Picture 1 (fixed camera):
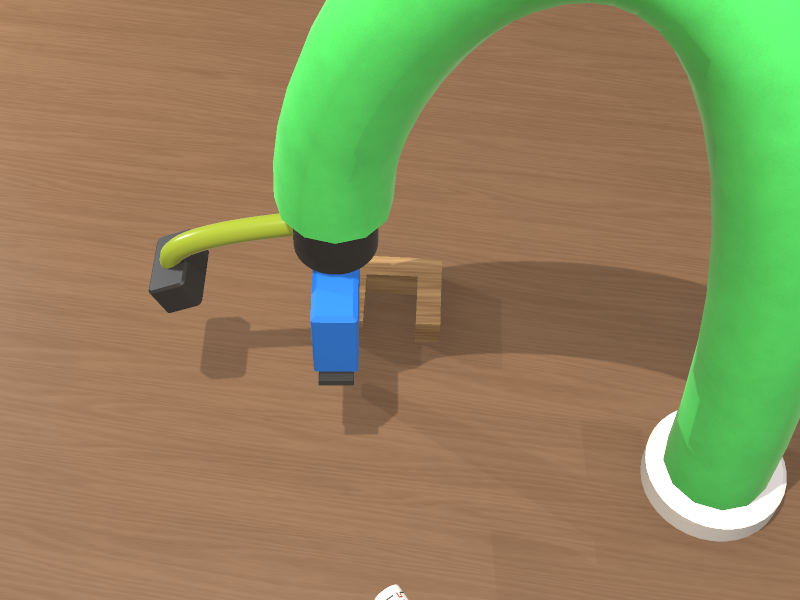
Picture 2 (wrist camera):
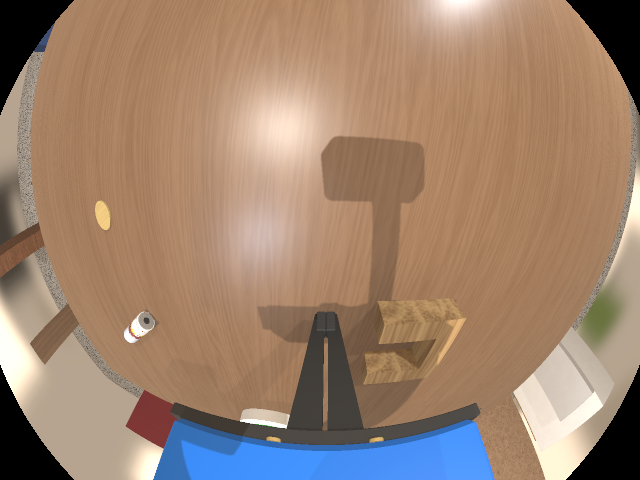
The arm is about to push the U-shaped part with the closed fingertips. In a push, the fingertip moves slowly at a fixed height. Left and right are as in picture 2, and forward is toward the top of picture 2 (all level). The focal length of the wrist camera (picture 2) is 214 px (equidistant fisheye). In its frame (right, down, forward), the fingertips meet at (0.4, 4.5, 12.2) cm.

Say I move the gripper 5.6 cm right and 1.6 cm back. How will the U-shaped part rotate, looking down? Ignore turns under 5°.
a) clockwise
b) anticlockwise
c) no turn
a

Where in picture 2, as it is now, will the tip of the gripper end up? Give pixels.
(408, 328)

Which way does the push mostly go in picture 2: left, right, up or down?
right

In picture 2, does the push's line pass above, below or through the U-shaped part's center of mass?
Above it

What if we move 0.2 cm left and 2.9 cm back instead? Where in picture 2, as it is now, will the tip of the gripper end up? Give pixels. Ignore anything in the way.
(322, 345)

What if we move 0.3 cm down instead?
(325, 311)

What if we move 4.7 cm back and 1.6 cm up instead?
(324, 377)

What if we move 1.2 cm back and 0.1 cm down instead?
(325, 327)
